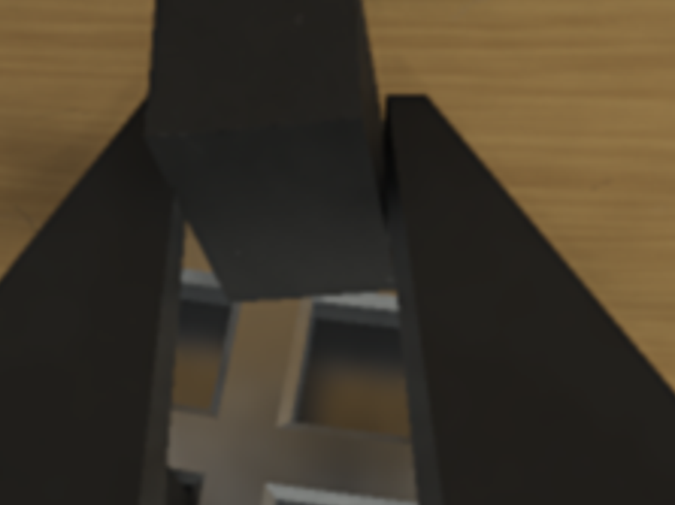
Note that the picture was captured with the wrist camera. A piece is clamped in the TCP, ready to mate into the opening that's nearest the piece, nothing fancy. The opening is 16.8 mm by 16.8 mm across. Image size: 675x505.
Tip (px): (311, 223)
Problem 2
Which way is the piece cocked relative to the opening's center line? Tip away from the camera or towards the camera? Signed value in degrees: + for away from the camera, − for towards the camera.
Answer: -0.8
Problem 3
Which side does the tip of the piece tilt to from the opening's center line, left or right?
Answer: Right
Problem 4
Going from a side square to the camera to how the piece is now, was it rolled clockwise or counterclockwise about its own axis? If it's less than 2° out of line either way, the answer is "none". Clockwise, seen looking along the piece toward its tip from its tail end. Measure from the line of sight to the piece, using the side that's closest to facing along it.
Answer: Clockwise
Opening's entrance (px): (368, 364)
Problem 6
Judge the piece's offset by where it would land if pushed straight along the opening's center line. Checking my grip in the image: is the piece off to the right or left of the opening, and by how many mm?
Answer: Left, 4.6 mm
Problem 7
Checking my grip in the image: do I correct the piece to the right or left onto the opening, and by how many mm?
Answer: Right, 4.6 mm
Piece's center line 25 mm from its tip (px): (264, 75)
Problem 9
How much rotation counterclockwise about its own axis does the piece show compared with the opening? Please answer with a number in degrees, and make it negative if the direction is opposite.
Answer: +10.6
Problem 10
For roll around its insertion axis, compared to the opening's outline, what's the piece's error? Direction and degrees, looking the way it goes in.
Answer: Counterclockwise 10.6°
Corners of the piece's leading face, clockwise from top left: (231, 159), (388, 146), (397, 291), (229, 303)
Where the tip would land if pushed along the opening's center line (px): (331, 374)
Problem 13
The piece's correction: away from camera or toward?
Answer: Away from the camera.
